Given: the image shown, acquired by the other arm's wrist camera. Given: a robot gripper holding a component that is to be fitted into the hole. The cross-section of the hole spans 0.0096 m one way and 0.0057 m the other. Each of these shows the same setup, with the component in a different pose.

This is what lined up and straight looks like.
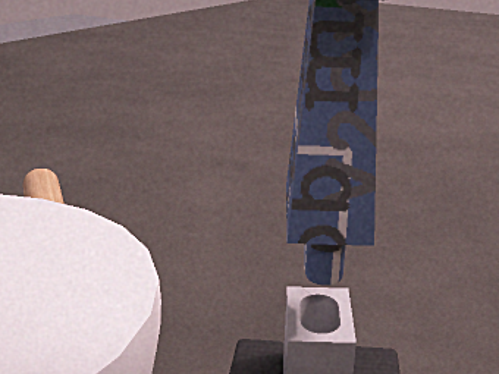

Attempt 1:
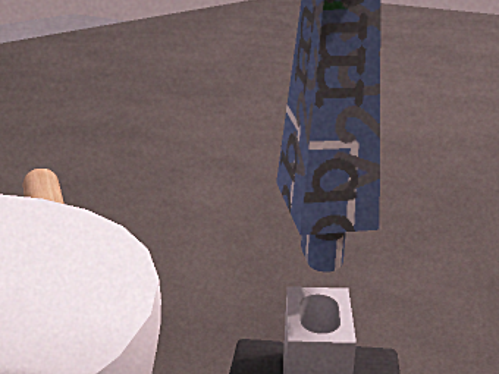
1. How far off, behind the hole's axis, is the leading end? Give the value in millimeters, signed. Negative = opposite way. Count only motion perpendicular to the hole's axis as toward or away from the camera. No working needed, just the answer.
+5.7
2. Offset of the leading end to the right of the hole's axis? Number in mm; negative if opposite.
-0.4
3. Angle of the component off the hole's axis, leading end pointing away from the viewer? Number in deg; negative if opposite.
0
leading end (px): [321, 256]
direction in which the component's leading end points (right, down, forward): [-0.05, 0.91, 0.42]

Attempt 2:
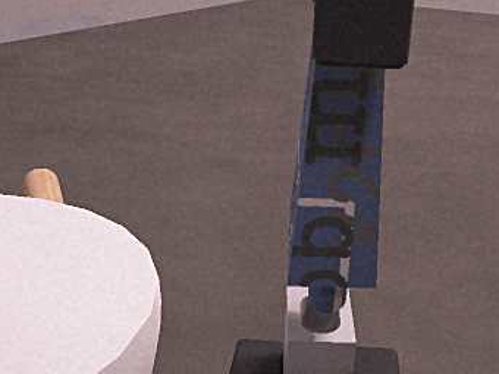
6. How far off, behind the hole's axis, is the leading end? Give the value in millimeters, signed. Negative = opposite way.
-2.0
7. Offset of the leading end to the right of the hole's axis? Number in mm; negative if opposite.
+0.7
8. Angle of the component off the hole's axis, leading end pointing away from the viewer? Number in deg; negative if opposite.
+11
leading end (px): [326, 289]
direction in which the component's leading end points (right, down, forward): [-0.05, 0.81, 0.58]
